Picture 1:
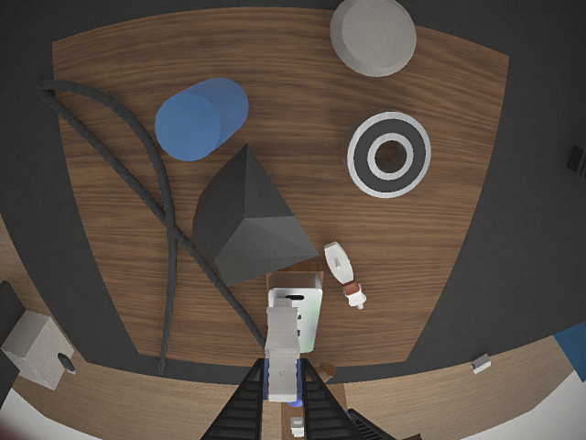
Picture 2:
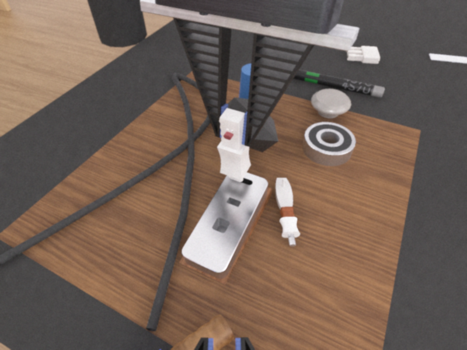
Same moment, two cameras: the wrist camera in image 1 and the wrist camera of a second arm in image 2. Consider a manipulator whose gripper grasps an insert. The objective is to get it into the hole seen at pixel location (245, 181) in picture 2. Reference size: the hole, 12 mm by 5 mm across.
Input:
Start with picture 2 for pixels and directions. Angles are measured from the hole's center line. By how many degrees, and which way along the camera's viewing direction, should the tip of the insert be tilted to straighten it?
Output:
2° away from the camera
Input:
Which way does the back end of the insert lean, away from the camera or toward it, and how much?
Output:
Away from the camera, 2 degrees.
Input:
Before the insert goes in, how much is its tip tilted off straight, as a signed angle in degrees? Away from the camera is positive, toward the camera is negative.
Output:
-2°
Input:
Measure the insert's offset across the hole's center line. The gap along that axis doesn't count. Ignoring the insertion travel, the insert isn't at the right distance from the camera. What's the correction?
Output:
Bring it closer to the camera.
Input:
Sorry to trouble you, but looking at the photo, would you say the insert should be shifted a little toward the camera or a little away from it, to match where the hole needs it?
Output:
toward
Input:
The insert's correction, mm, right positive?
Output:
7.2 mm
